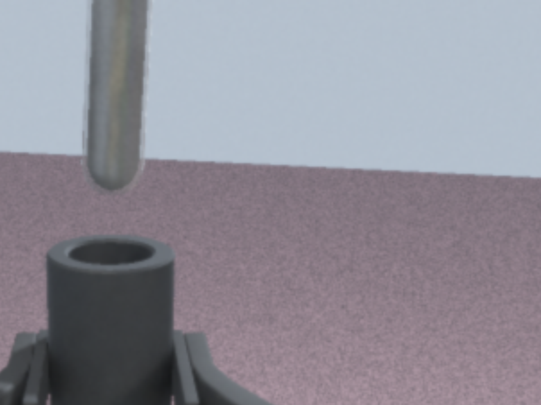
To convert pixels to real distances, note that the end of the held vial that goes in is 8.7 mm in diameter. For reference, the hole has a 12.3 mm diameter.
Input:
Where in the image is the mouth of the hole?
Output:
x=110, y=251
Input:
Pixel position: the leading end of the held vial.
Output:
x=111, y=194
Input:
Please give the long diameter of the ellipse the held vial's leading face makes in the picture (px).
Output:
28 px
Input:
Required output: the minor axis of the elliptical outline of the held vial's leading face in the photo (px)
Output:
8 px
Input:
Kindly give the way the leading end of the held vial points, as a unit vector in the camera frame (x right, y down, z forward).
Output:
[-0.03, 0.91, 0.42]
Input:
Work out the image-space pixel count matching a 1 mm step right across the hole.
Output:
6.9
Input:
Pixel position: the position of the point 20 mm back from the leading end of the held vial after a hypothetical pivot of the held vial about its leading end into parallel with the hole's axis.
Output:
x=111, y=48
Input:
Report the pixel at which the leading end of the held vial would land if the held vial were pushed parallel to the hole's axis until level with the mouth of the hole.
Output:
x=111, y=250
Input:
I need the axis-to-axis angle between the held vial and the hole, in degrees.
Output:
3.1°
